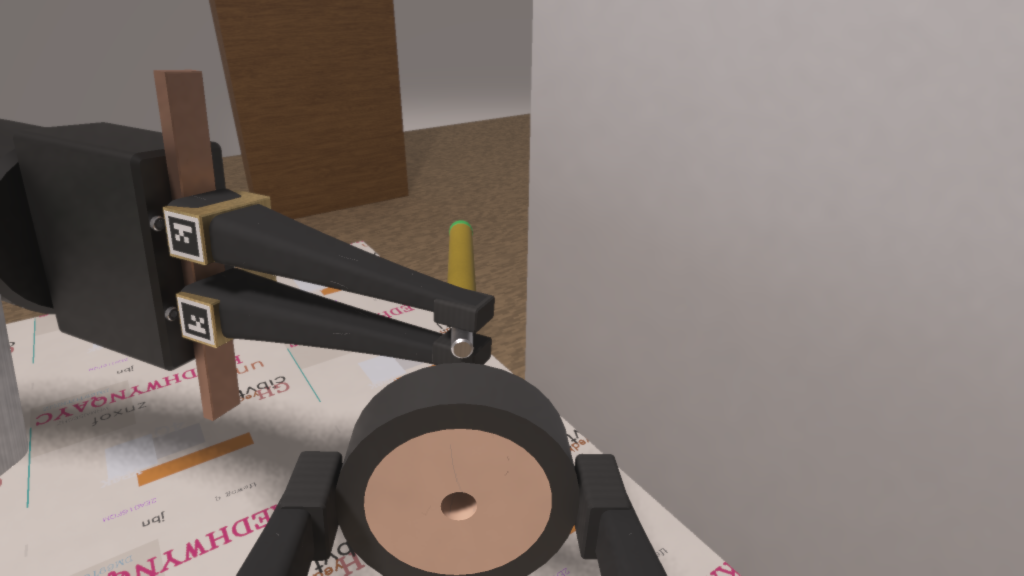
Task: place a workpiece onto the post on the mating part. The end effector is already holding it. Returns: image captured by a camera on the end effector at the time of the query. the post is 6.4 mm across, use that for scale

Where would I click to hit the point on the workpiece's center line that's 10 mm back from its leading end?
(459, 488)

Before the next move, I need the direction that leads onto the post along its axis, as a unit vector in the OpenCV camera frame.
[-0.08, -0.39, 0.92]

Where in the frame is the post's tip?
(462, 349)

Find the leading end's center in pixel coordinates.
(460, 455)

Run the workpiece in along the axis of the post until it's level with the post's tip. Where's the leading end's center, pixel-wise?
(460, 339)

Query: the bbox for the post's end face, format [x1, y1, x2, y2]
[453, 341, 471, 357]

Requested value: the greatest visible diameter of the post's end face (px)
18 px

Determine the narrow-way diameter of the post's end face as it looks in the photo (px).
16 px

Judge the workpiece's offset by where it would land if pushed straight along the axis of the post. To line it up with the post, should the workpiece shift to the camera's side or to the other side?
the other side

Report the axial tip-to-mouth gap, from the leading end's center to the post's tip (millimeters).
51.7 mm

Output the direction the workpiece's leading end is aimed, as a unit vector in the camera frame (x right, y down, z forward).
[-0.06, -0.39, 0.92]

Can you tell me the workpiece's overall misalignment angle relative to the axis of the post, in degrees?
1°
